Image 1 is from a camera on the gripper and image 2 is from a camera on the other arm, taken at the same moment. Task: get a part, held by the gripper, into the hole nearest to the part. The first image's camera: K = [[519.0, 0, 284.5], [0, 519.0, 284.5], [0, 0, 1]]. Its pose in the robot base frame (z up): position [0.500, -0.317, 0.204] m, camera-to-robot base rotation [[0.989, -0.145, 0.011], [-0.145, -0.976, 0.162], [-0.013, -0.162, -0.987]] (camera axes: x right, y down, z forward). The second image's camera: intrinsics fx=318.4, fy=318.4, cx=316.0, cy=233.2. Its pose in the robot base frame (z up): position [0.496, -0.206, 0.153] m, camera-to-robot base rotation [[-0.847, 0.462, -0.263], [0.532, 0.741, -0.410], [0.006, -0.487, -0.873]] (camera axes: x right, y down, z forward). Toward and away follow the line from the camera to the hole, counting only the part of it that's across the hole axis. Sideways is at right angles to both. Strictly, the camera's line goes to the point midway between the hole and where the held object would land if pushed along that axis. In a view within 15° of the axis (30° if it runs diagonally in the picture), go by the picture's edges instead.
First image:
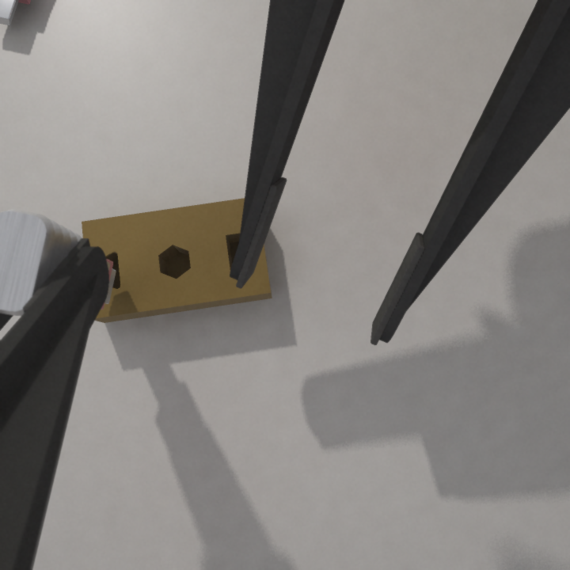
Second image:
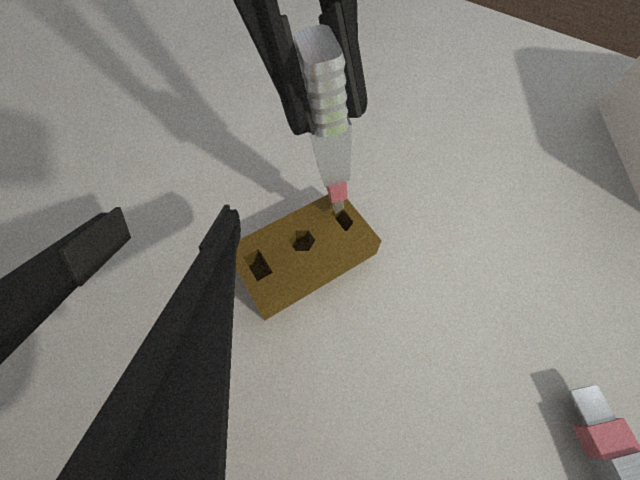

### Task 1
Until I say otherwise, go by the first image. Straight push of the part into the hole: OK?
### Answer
Not yet. Swing the part's rear end 2 degrees toward the top of the picture and 8 degrees away from the viewer, pivoting on its leading end. Twist it 19 degrees anticlockwise, as seen from its rear end. Move the part 5 mm toward the top of the picture and 3 mm away from the viewer. Then slide it straight in.
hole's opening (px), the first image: [109, 271]
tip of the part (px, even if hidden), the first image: [105, 285]
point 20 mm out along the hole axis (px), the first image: [89, 259]
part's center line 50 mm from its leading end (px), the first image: [58, 273]
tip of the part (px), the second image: [337, 203]
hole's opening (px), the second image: [342, 218]
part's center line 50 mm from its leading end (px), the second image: [327, 122]
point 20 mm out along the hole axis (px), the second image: [346, 195]
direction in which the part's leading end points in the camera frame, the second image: [0.13, 0.52, 0.84]
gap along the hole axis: 5 mm
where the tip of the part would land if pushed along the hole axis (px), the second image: [336, 209]
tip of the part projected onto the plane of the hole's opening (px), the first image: [110, 288]
